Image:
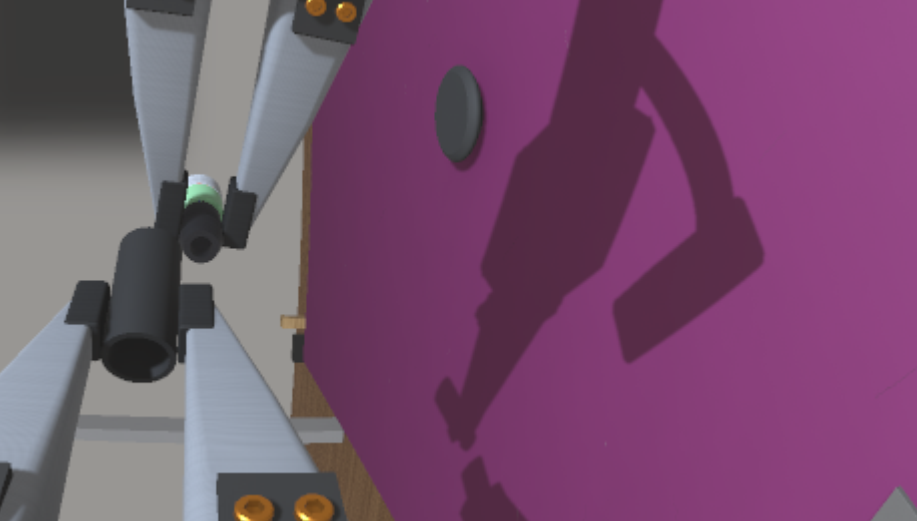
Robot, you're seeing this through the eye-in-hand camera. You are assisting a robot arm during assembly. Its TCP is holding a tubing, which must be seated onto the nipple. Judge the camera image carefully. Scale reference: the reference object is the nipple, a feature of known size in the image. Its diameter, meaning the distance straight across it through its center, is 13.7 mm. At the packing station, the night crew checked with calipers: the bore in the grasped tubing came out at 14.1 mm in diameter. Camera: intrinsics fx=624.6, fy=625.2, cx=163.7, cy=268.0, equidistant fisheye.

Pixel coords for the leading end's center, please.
x=150, y=251

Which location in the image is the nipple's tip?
x=201, y=247

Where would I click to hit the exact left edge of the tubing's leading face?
x=119, y=250

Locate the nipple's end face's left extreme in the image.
x=183, y=246

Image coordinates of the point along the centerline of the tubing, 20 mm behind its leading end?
x=144, y=302

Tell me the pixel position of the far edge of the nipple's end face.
x=200, y=263

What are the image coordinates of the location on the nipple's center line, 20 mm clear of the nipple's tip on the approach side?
x=202, y=276

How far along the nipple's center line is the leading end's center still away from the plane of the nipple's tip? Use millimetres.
17.6 mm

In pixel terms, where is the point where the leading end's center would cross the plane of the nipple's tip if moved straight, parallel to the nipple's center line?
x=153, y=227

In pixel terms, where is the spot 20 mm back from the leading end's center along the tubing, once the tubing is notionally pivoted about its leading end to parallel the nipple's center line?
x=145, y=285

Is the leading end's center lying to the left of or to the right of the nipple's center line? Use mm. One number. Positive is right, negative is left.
-14.3

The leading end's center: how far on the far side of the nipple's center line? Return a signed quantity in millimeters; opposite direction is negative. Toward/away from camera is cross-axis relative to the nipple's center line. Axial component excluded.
-5.5

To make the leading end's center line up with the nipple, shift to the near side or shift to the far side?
Far side

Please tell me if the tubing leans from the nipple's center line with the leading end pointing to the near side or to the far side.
Near side

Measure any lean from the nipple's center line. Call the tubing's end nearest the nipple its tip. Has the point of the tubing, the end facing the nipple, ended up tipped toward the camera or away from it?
Toward the camera
